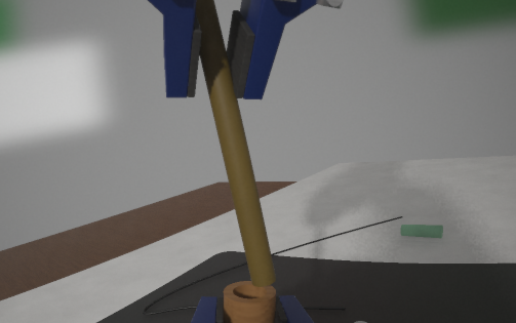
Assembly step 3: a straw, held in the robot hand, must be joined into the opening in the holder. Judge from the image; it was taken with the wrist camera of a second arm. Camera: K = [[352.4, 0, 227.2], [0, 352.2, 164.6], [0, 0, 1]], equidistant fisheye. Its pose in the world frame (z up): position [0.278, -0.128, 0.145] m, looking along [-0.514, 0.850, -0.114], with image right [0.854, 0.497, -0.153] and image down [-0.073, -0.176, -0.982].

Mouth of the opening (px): (249, 291)
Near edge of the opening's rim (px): (249, 298)
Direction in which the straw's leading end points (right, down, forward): [0.22, 0.97, 0.12]
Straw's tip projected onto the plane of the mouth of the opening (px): (263, 288)

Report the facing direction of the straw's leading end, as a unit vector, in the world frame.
[0.06, 0.04, -1.00]

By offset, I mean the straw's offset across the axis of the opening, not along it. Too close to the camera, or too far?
Too far.

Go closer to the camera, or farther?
Closer.

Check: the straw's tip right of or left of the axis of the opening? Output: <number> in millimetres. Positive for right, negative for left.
5

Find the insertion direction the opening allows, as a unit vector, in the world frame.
[-0.12, -0.10, -0.99]

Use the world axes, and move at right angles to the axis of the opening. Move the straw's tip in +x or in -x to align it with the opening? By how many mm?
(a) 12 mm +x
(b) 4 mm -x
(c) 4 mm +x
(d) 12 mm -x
b

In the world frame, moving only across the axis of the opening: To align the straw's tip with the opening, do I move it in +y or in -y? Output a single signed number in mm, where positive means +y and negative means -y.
-4

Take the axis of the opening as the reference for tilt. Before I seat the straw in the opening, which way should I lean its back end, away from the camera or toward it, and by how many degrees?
Away from the camera, by 4 degrees.

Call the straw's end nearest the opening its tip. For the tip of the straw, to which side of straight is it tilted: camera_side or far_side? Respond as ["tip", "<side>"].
["tip", "far_side"]

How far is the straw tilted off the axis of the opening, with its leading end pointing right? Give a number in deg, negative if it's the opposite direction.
13
